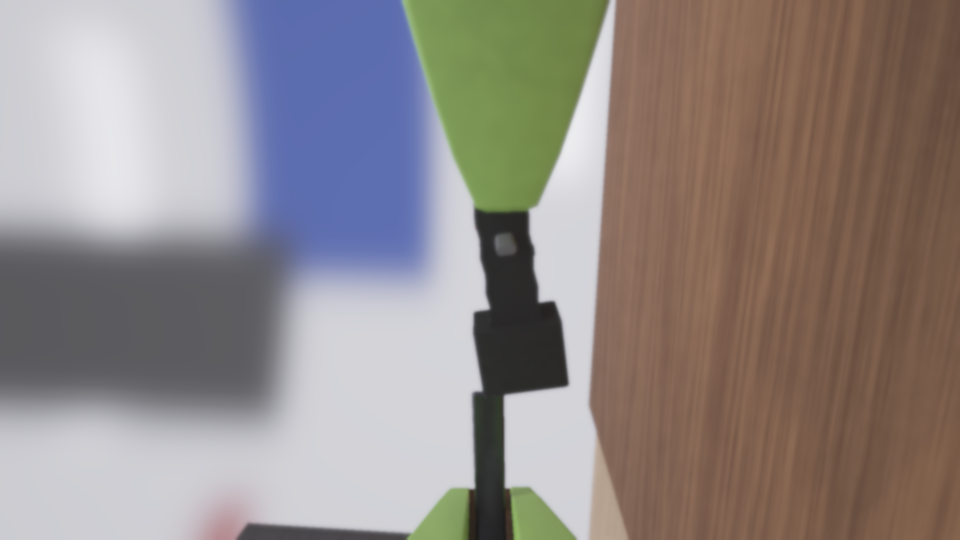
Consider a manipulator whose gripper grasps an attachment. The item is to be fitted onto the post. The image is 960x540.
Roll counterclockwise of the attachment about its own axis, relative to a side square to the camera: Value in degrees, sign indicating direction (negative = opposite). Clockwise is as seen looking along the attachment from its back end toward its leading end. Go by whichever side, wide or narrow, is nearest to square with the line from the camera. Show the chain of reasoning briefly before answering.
Across its leading end, its midline runs from (483, 383) to (565, 372)
Square to the camera, that would run from (483, 383) to (565, 372)
So it's rolled about 0°
=> 0
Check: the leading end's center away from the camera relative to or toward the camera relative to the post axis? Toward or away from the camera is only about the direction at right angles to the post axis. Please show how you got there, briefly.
Leading end at (524, 378), post at (487, 391)
Gap along the axis ≈ 4.0 mm
Pushed straight on, it lands at (524, 396)
Its miss has a component of 4.4 px toward the camera
Scale that way ≈ 2.74 px/mm
Offset = 4.4 / 2.74 = 1.6 mm
=> Toward
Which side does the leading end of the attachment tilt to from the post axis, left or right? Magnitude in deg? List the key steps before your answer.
Leading end at (524, 378)
30 mm back along its center line: (503, 226)
If it were straight, that would be at (524, 225)
The difference has a component of 21.7 px left
At about 5.78 px/mm, that's 21.7 / 5.78 = 3.8 mm
Its back end leans asin(3.8 / 30) = 7° that way, so its leading end points right
=> 7° right
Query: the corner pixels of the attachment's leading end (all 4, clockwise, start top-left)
(483, 369), (561, 359), (570, 387), (483, 399)
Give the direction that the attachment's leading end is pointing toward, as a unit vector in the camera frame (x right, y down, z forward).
[0.15, 0.94, 0.31]
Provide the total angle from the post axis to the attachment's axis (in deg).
7
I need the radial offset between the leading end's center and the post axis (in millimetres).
7.3
